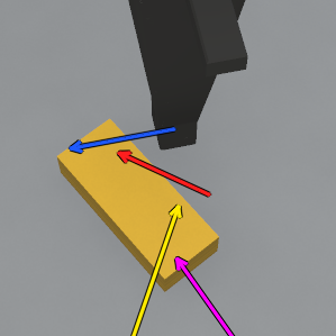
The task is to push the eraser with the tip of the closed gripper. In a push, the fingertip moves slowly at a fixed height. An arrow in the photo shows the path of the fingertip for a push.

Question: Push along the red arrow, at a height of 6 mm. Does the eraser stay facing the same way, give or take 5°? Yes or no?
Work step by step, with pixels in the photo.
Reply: The push goes from [208, 194] to [119, 153].
In the photo, it goes mostly left.
The center of mass is at [136, 203].
The push's line passes above the center of mass.
Pushing left, above the center of mass, turns it counterclockwise.
Answer: No
